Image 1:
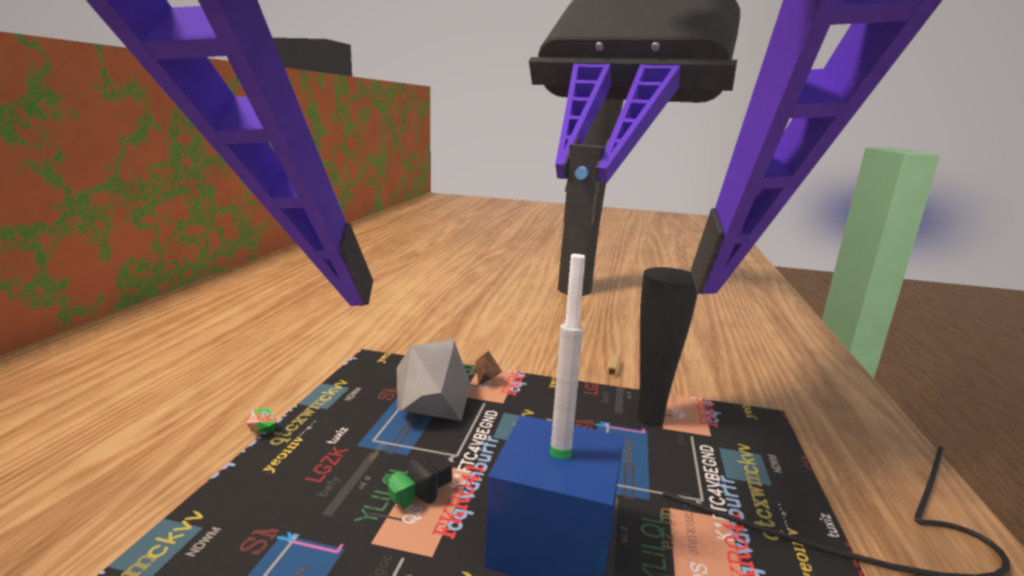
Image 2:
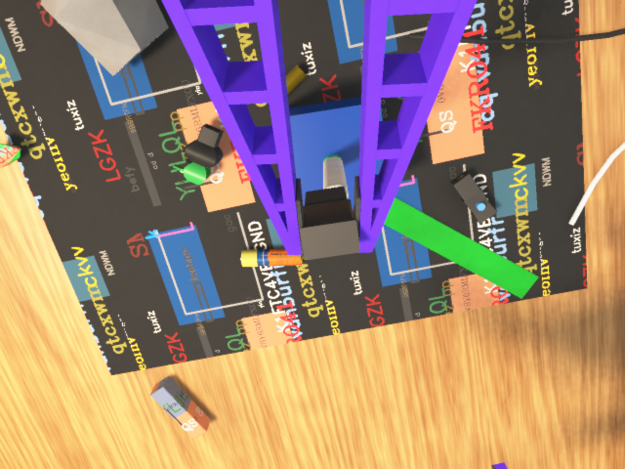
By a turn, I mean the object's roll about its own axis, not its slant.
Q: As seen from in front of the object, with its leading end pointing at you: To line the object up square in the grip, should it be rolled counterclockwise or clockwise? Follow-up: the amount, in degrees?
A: 6 degrees counterclockwise
